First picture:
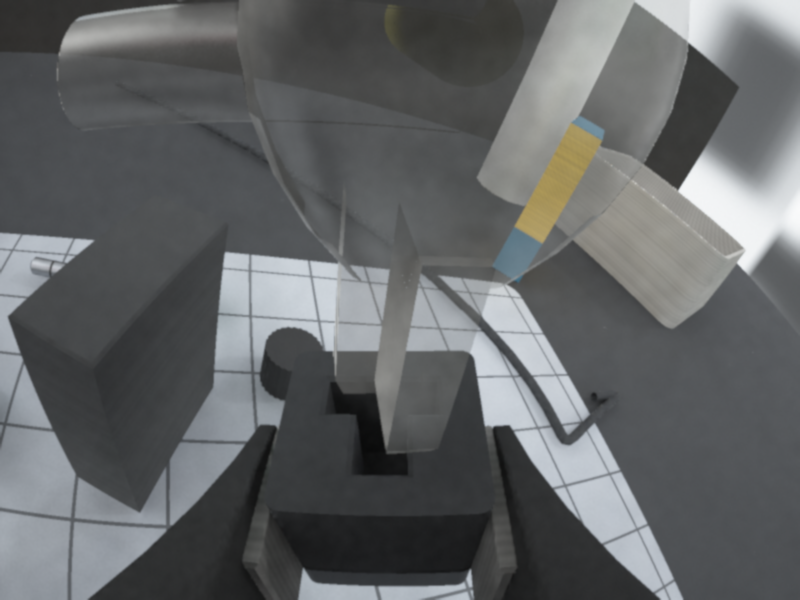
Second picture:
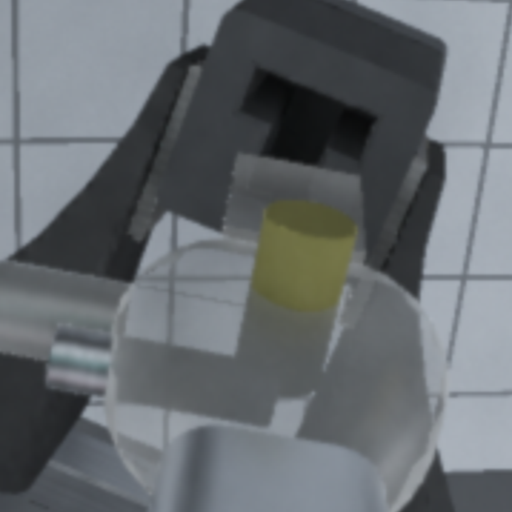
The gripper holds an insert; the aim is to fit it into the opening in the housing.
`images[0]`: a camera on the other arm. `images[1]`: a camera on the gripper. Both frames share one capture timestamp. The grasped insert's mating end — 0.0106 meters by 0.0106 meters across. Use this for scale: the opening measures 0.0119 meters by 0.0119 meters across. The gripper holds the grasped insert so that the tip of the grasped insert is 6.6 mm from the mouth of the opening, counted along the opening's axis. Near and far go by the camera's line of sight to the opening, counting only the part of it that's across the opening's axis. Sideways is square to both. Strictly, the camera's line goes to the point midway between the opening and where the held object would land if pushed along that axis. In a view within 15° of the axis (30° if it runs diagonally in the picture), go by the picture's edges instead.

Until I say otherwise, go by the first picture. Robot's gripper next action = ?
Swing the insert's back end 8.2 degrees left, pivoting on its tip. Roll it 9.4 degrees clockwise, as seen from its back end. Shift the insert 1.7 mm left and 3.5 mm away from the camera. Then guide it straight in.
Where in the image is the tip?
(399, 407)
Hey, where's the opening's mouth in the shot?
(381, 422)
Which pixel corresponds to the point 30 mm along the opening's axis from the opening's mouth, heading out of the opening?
(362, 111)
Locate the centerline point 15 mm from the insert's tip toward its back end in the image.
(429, 256)
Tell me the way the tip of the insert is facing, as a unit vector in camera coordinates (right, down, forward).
[-0.13, 0.79, 0.60]
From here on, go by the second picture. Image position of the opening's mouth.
(292, 150)
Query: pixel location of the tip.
(287, 214)
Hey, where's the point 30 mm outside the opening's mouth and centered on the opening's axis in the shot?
(225, 271)
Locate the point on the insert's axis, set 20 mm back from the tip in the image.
(280, 316)
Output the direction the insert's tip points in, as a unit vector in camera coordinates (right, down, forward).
[0.02, -0.49, 0.87]
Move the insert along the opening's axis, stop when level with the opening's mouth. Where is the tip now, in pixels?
(298, 190)
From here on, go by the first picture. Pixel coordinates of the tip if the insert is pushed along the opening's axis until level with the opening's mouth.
(400, 450)
